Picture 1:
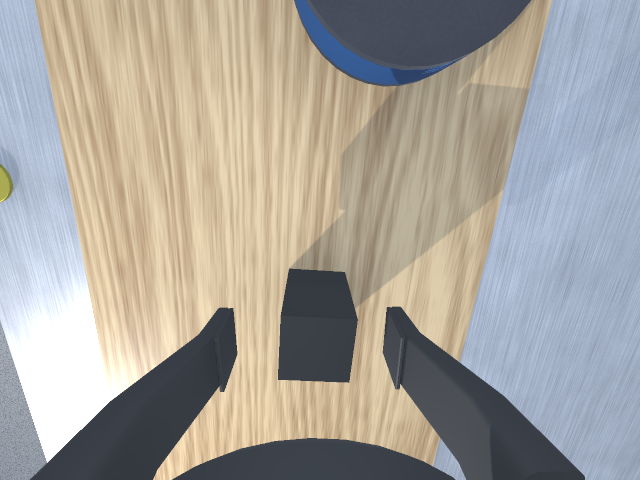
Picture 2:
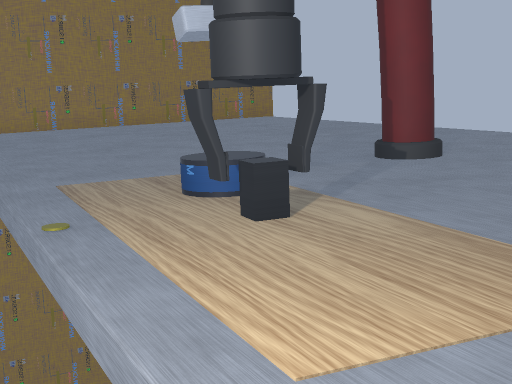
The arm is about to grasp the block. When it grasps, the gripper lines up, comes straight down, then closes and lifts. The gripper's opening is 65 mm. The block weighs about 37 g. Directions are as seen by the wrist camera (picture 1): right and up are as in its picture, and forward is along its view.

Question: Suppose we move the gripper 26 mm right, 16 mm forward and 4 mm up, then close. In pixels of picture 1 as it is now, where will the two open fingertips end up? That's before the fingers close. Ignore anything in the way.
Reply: (298, 313) and (430, 312)

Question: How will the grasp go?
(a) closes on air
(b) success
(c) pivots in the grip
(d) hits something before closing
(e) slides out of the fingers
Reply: d
